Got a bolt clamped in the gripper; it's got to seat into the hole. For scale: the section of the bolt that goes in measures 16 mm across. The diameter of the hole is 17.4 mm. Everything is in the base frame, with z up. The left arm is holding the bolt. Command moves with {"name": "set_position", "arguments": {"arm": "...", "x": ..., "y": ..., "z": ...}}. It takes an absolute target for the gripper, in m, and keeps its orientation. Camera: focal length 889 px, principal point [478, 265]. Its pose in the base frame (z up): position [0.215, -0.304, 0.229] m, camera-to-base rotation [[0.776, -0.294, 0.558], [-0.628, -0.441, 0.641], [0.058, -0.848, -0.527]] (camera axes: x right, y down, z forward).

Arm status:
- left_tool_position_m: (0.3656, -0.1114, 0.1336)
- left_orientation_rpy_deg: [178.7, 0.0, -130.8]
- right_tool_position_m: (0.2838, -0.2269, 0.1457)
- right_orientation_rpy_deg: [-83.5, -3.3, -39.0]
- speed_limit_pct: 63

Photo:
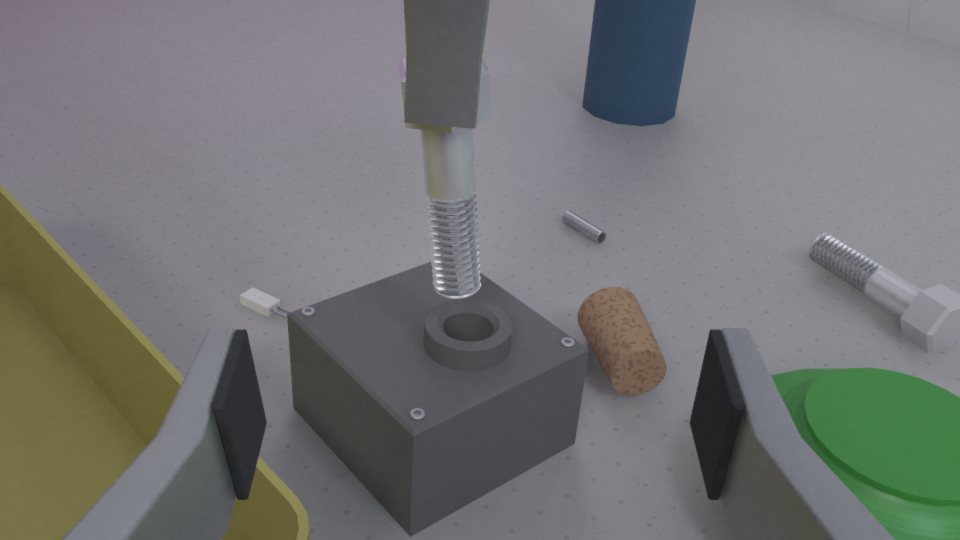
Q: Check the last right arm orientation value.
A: [-83.5, -3.3, -39.0]
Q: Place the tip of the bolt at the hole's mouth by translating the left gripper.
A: {"name": "set_position", "arguments": {"arm": "left", "x": 0.3689, "y": -0.1145, "z": 0.1195}}
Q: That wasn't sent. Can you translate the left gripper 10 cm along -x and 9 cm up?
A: {"name": "set_position", "arguments": {"arm": "left", "x": 0.2656, "y": -0.1114, "z": 0.2236}}
